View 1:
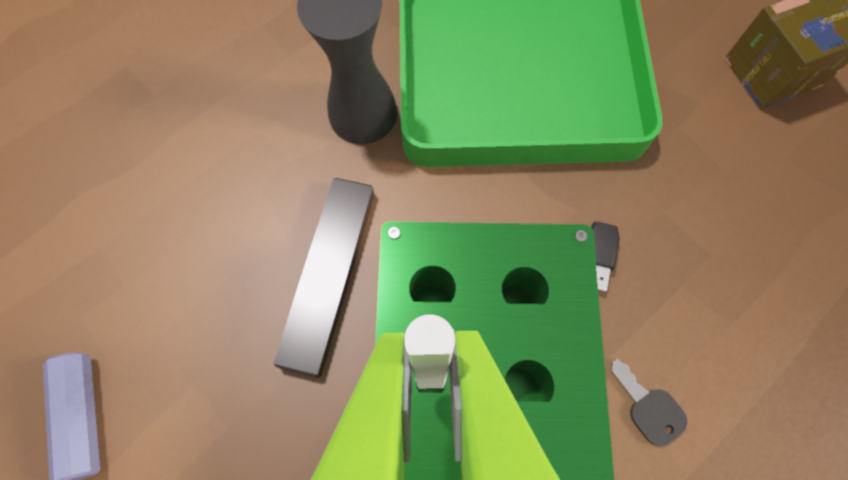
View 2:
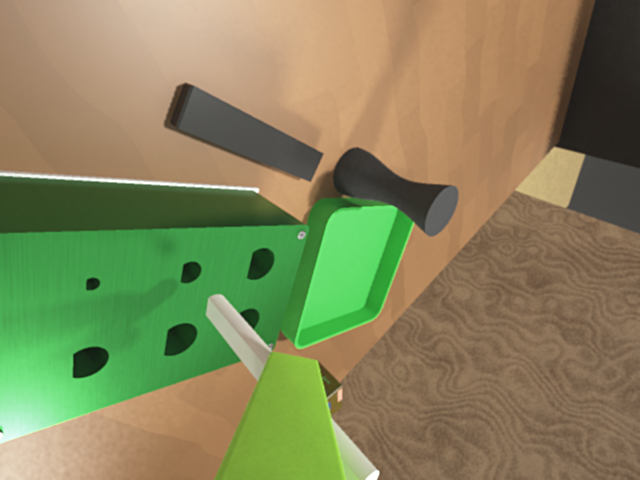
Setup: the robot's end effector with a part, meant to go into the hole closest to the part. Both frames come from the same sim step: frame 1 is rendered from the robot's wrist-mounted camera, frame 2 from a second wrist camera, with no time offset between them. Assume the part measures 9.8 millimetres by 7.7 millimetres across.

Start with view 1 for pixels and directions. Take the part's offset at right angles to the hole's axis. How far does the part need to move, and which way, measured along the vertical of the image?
1 mm toward the top

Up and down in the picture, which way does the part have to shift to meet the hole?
Up

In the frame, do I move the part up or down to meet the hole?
up
